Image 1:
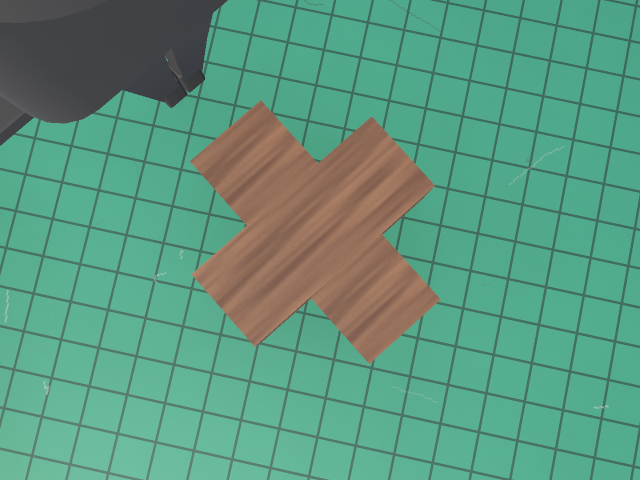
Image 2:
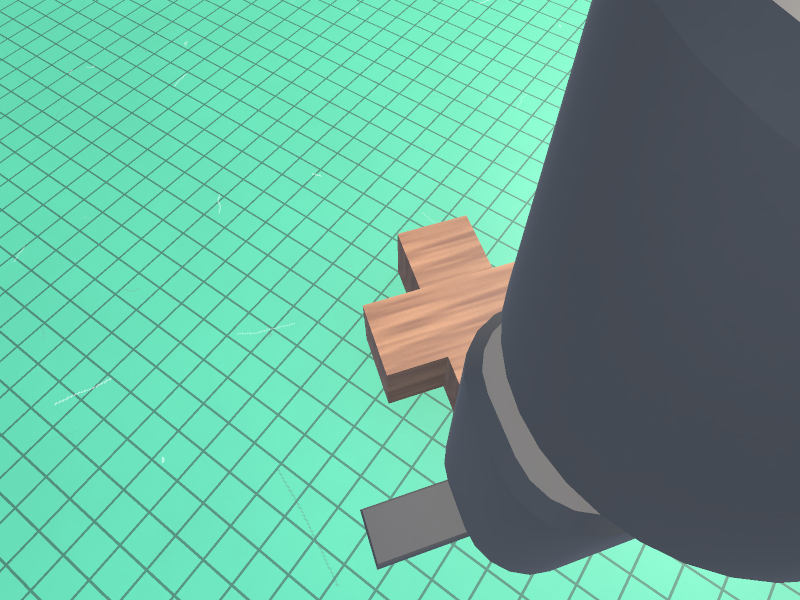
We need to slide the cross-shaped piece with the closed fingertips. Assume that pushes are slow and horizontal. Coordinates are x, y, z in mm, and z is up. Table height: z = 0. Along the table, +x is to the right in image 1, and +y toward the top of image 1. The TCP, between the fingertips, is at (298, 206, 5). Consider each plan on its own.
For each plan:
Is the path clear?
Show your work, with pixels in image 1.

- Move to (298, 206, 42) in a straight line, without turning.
Path of the gripper's tip: (182, 86) to (157, 47)
Height above the table: 5 mm to 42 mm
Nothing is in the way.
Answer: Yes

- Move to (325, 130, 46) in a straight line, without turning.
Path of the gripper's tip: (182, 86) to (244, 300)
Height above the table: 5 mm to 46 mm
After 31 mm, a finger hits the cross-shaped piece at (190, 162).
Answer: No
